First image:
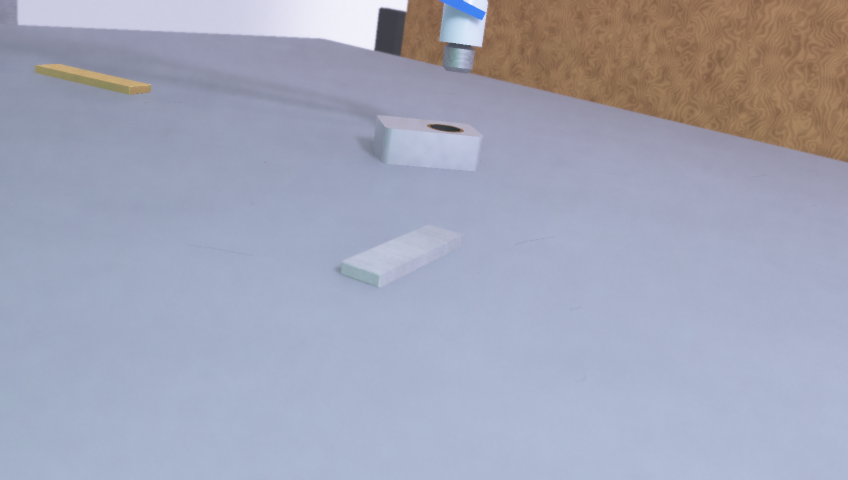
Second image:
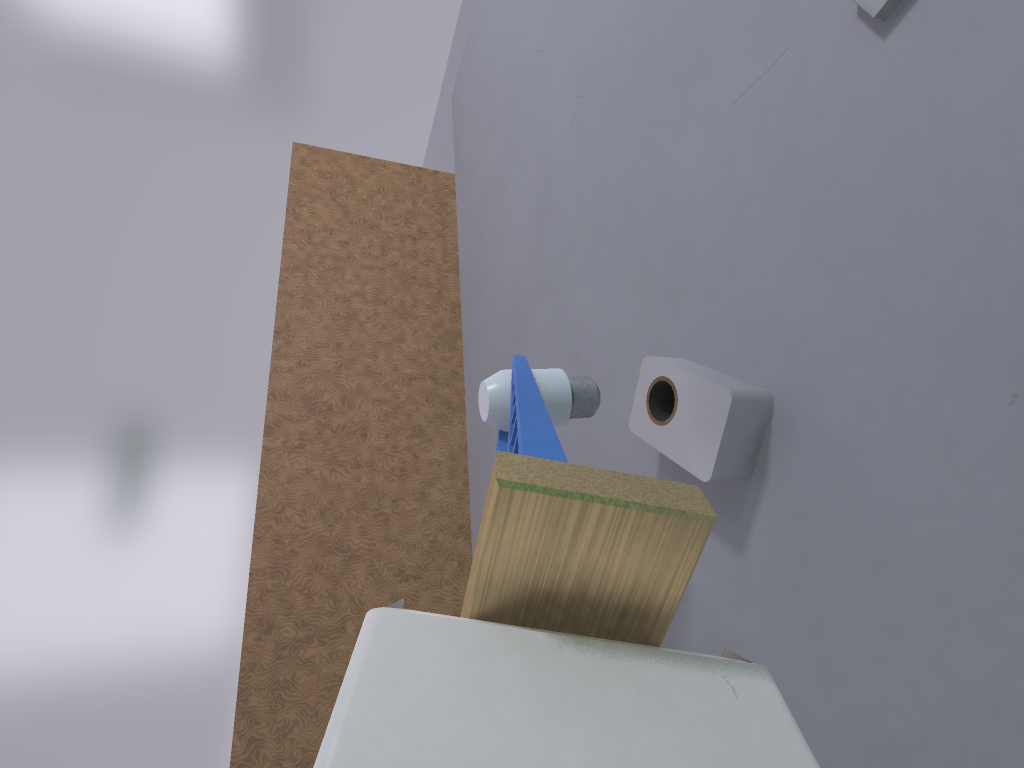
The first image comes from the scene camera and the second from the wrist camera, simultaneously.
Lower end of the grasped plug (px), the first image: (456, 71)
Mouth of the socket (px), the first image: (445, 128)
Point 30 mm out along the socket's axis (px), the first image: (453, 70)
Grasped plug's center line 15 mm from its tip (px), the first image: (460, 41)
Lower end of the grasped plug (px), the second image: (593, 396)
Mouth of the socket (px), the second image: (661, 400)
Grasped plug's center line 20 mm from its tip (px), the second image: (544, 398)
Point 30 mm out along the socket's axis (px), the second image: (594, 397)
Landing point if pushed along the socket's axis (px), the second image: (659, 399)
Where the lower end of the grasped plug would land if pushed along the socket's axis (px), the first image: (448, 128)

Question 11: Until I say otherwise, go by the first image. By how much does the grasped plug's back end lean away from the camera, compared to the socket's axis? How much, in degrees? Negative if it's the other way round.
5

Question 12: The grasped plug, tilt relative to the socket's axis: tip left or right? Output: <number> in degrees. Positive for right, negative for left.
1

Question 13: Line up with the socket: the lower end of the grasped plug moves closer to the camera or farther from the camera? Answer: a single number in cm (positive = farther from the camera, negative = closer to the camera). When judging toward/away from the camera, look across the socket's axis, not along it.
-0.04

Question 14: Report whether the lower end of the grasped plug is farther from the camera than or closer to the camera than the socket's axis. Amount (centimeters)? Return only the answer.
0.04 cm farther

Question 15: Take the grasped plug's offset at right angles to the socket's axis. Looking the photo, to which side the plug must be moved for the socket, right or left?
Left

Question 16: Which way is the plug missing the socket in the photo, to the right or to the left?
It's missing it to the right.

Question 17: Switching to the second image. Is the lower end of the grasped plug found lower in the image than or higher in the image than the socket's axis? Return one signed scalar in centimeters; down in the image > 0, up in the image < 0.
-0.05
